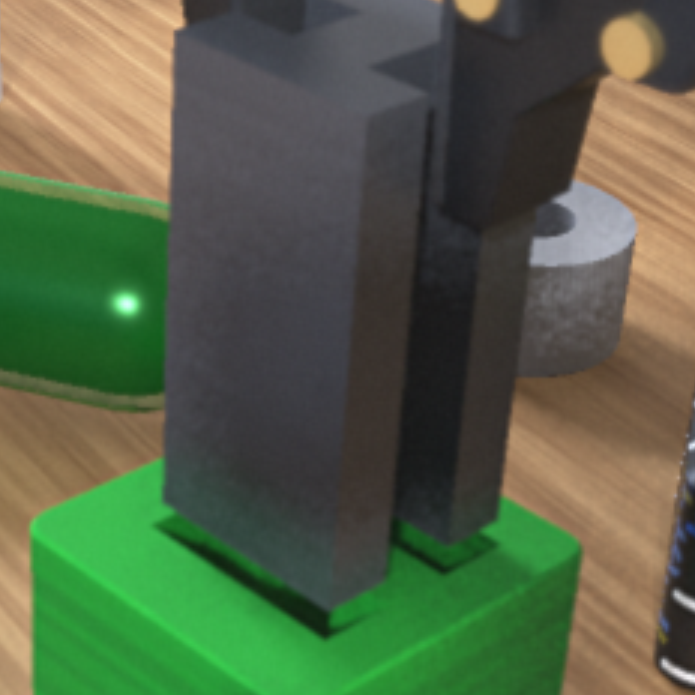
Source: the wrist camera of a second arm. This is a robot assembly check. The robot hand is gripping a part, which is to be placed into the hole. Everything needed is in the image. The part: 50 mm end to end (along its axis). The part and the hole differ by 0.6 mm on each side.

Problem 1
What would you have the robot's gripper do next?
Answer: It's lined up and straight, so slide it straight in.

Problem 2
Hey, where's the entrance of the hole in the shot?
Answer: (325, 534)

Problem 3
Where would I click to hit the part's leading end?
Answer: (329, 511)

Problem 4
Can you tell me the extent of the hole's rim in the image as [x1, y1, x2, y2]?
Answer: [167, 444, 483, 637]

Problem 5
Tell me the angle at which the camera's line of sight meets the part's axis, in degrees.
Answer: 56 degrees

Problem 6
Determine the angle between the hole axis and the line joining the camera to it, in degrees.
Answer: 56 degrees

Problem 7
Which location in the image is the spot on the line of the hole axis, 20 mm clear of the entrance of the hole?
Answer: (338, 362)

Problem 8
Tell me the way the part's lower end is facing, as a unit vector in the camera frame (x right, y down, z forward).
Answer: [-0.03, 0.84, 0.54]

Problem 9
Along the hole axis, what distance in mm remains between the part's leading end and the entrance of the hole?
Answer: 2.6 mm

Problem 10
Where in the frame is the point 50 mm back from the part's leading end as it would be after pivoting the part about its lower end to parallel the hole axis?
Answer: (365, 39)

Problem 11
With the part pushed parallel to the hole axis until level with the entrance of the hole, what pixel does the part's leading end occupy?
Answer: (328, 533)
